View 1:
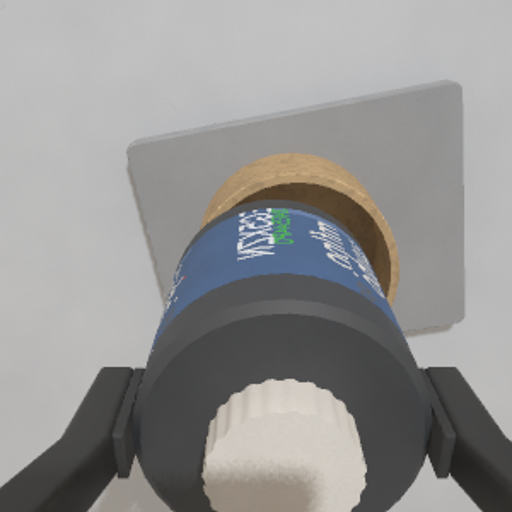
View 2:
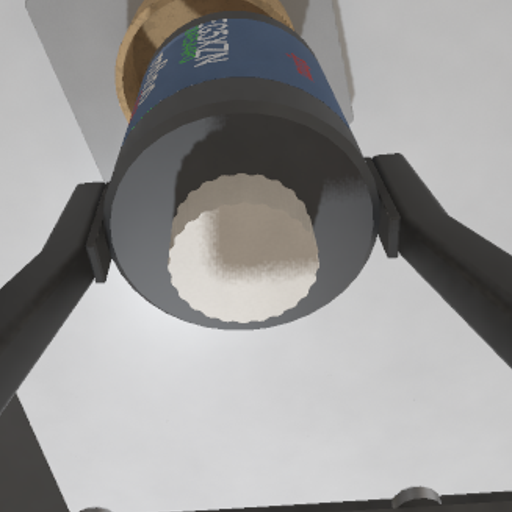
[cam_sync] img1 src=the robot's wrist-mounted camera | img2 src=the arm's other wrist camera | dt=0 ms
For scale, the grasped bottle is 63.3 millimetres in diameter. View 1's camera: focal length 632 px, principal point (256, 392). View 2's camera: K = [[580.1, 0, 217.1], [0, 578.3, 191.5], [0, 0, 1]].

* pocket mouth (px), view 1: (295, 280)
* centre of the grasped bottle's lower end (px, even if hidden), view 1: (273, 298)
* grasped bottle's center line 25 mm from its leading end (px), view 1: (275, 332)
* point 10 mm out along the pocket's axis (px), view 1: (296, 291)
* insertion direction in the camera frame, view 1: [0.00, -0.51, 0.86]
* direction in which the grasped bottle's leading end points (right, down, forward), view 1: [0.00, -0.51, 0.86]
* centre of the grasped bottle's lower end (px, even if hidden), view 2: (233, 102)
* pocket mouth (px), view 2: (210, 84)
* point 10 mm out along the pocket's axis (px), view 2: (210, 94)
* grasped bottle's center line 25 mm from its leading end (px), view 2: (235, 132)
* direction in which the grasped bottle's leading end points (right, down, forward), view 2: [0.00, -0.51, 0.86]
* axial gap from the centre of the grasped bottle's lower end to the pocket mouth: 18.0 mm
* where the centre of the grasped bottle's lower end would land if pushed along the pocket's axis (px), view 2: (232, 84)
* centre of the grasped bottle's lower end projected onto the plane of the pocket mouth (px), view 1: (272, 278)

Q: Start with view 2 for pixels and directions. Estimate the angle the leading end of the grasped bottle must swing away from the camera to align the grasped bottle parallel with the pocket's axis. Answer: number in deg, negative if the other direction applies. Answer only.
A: 0.0
